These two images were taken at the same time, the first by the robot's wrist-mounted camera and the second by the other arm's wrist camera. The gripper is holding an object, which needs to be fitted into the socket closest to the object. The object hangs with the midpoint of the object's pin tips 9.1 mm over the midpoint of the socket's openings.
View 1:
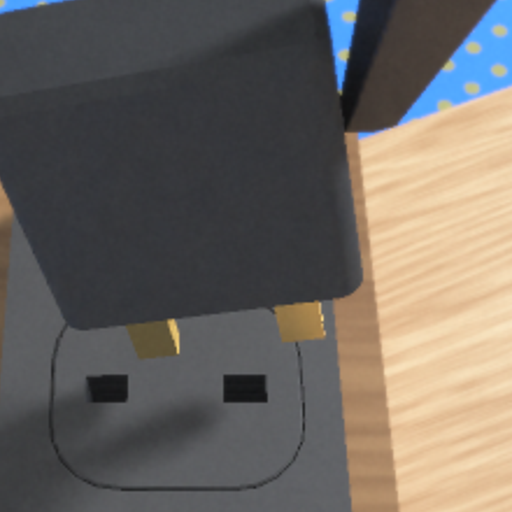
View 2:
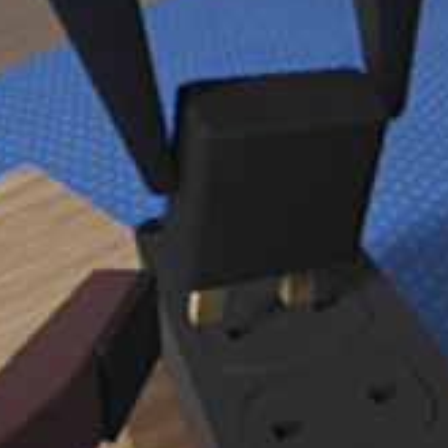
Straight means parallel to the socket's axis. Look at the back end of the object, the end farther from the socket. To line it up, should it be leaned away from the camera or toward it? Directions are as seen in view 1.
Toward it
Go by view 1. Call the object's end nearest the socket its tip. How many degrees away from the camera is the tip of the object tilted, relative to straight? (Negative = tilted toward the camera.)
-14°
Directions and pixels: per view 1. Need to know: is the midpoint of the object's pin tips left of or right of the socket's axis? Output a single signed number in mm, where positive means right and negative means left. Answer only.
8.7
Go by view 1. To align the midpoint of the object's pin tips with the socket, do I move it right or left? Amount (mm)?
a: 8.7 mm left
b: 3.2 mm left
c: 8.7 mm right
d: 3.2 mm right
a
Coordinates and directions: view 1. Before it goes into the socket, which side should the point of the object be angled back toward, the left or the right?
It should be angled back toward the left.
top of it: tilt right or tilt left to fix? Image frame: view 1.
right
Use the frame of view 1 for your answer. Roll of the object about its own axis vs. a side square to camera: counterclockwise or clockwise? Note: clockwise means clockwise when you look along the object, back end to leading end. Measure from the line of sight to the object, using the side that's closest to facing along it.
Clockwise
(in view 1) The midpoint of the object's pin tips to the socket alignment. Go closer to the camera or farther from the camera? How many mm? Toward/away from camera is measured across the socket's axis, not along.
Closer, 4.5 mm
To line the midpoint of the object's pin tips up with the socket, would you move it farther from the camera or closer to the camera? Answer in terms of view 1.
Closer
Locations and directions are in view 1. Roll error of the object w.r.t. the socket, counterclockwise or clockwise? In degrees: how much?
Counterclockwise, 2°
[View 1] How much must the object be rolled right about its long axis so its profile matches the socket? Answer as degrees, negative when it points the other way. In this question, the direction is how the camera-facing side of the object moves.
-2
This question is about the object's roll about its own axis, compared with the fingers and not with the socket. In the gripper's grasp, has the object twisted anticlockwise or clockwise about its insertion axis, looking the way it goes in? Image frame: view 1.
Clockwise
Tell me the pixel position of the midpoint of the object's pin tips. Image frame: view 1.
(230, 340)
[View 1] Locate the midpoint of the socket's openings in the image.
(175, 388)
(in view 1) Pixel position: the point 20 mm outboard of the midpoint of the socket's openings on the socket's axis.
(170, 341)
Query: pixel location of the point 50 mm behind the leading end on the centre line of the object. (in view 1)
(160, 99)
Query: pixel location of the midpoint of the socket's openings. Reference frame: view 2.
(285, 317)
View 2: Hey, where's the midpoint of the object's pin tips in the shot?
(251, 307)
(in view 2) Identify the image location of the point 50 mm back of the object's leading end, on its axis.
(279, 139)
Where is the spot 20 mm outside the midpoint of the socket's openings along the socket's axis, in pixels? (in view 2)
(276, 248)
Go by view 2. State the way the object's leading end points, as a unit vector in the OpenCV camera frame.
[-0.22, 0.82, 0.53]
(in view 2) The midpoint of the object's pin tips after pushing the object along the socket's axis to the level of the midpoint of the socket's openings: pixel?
(256, 338)
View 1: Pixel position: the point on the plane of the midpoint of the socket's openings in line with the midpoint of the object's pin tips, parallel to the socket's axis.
(229, 361)
